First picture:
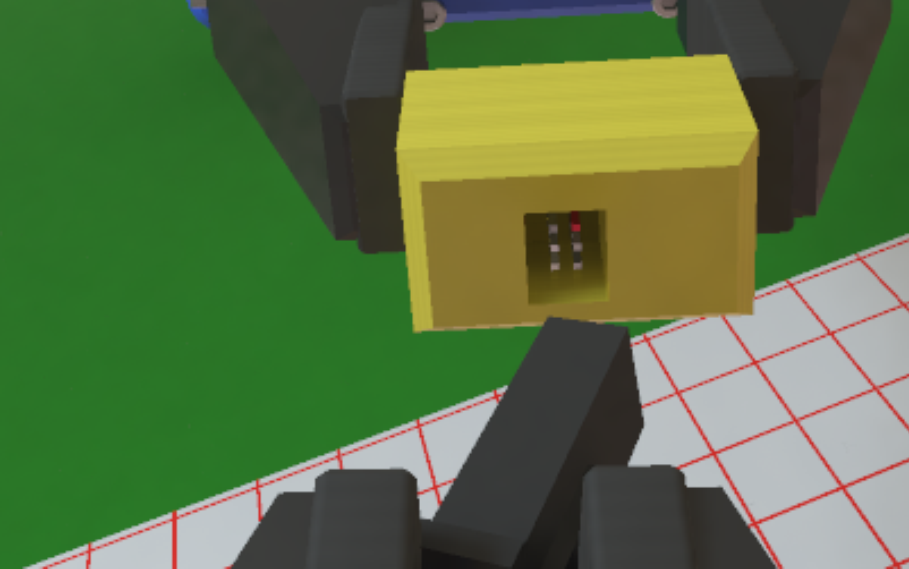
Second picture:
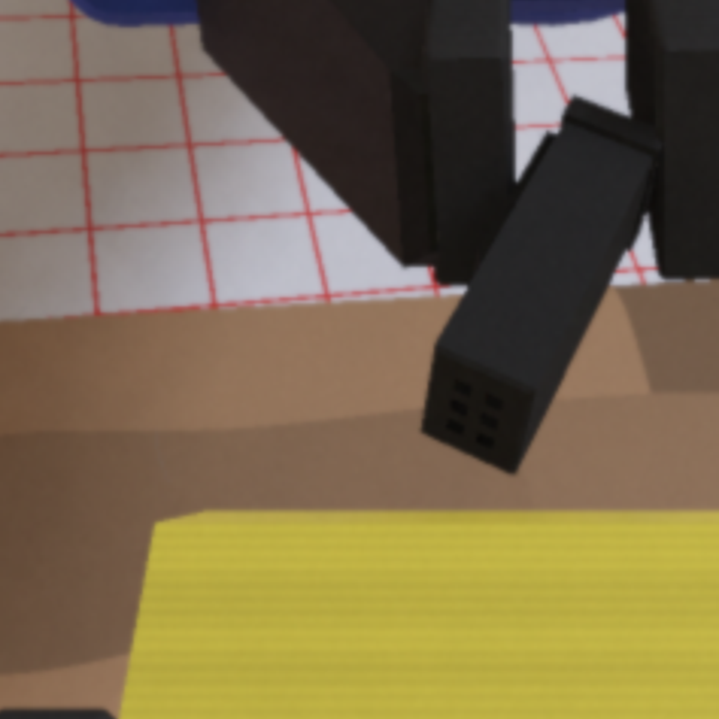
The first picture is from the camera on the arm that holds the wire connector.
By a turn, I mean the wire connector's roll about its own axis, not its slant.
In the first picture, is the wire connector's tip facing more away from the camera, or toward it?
Away
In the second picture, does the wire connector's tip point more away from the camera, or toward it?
Toward
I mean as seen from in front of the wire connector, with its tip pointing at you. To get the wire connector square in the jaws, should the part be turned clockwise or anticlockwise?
Anticlockwise
